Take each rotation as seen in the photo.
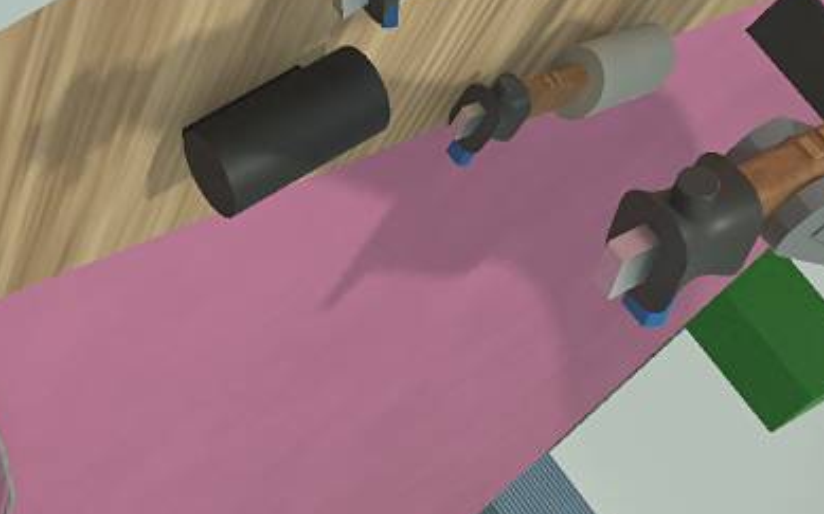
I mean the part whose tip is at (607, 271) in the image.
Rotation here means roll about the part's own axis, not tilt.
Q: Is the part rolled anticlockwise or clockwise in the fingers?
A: Anticlockwise
